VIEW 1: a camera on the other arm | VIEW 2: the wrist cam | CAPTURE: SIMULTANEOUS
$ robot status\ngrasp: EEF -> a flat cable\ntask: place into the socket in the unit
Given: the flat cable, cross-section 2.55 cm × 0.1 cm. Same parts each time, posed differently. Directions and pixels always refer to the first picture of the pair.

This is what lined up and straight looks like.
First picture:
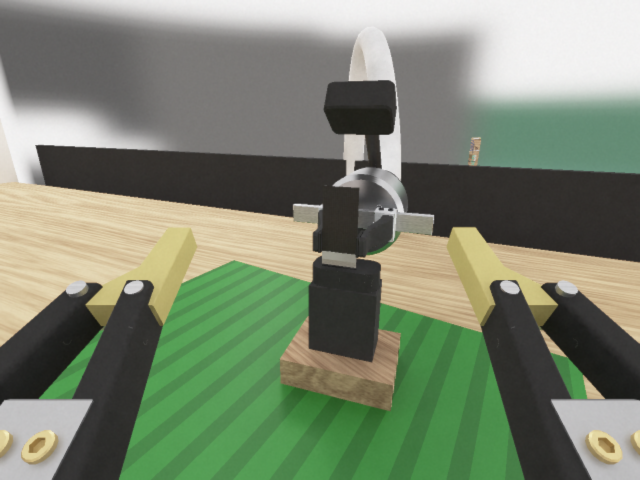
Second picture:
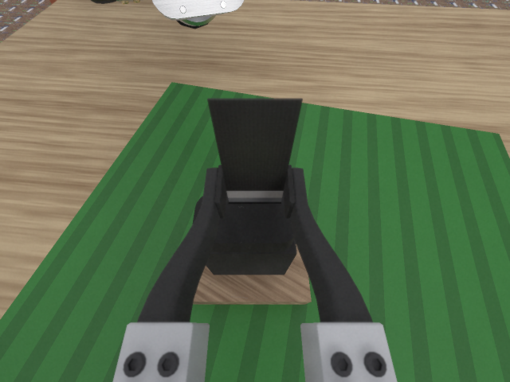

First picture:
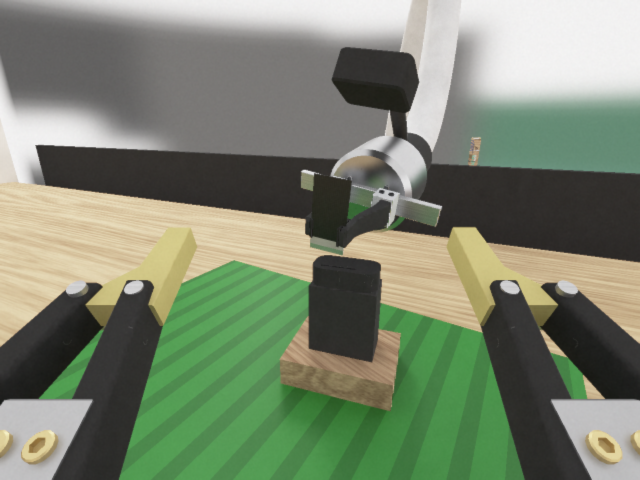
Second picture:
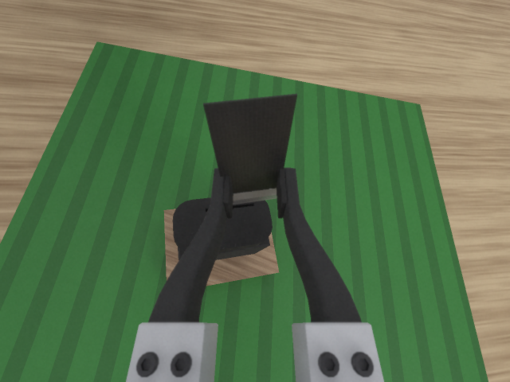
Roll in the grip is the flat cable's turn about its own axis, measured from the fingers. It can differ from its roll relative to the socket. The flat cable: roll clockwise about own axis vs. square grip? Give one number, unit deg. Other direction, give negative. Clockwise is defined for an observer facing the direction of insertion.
-9
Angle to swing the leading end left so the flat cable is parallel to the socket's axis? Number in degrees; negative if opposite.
-4
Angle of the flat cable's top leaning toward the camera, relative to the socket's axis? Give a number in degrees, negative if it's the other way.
13
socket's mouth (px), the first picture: (338, 267)

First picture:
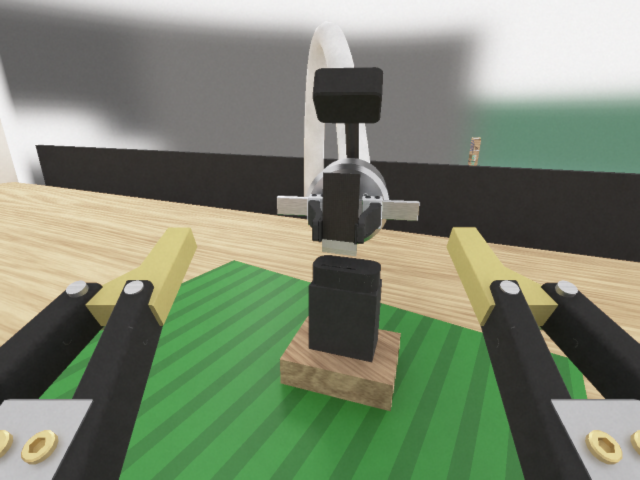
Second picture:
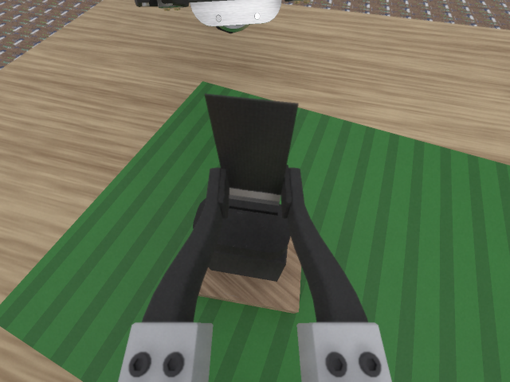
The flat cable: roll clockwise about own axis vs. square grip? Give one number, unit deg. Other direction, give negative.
9
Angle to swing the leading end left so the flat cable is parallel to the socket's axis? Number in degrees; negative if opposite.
0
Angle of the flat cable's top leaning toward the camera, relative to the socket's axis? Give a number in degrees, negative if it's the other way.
0
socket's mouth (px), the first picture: (338, 267)
